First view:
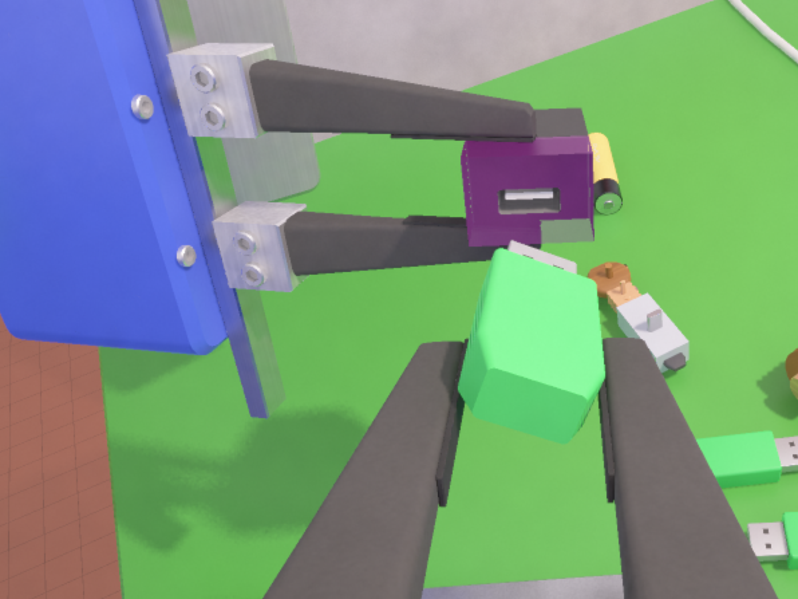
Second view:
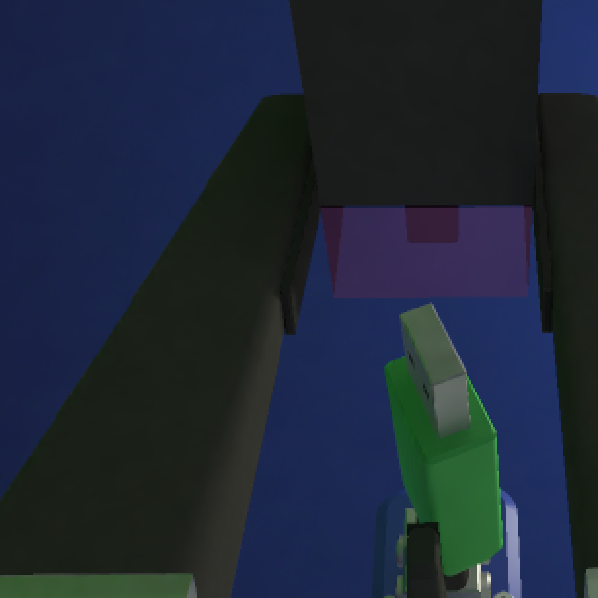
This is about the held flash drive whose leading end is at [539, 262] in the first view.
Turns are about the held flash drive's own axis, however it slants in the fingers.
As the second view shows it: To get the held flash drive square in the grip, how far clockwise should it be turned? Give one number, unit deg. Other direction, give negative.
+21
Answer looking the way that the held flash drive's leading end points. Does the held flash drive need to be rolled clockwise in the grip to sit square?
No
